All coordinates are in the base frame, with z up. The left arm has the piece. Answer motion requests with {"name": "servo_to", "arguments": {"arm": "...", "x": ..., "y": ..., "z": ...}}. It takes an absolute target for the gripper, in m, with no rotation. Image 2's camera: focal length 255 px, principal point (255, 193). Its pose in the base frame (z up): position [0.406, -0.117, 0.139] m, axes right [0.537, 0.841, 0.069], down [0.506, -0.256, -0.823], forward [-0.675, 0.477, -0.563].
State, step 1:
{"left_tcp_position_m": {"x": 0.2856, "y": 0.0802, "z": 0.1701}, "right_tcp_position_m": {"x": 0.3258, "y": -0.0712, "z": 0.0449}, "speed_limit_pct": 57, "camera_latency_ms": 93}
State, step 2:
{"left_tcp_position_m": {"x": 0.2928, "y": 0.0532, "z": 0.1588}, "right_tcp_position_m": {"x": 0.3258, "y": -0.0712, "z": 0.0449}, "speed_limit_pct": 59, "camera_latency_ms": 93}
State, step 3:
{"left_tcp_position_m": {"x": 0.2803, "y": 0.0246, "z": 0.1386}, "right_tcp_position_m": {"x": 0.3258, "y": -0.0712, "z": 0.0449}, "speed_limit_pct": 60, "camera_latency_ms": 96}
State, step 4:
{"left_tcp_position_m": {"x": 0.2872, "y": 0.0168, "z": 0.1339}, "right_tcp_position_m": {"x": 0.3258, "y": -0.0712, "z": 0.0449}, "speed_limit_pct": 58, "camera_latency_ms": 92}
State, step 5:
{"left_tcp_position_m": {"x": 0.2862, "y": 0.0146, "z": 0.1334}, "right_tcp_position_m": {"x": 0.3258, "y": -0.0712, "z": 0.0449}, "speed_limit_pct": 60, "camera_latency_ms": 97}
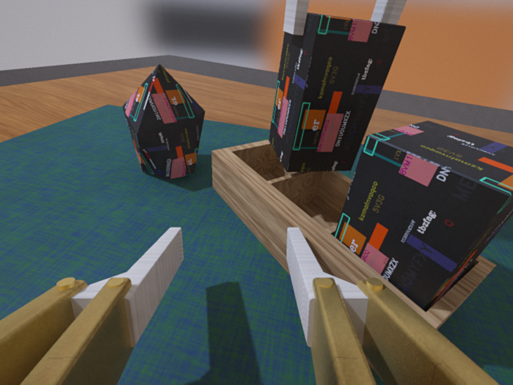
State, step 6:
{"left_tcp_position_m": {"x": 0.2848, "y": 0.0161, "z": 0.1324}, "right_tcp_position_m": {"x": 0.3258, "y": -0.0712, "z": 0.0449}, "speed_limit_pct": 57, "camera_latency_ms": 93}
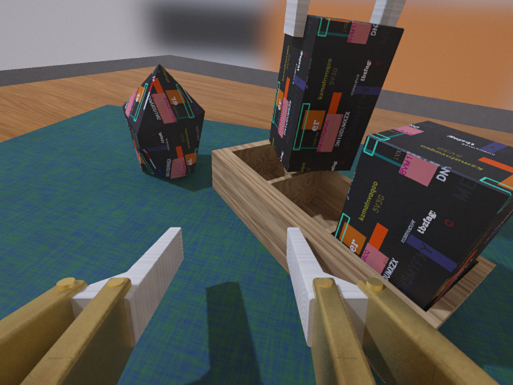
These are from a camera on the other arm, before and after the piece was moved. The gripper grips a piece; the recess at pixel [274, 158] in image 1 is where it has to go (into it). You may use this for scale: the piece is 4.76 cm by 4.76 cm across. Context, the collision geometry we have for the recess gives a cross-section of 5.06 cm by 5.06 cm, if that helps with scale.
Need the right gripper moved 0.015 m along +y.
{"name": "servo_to", "arguments": {"arm": "right", "x": 0.3258, "y": -0.0562, "z": 0.0449}}
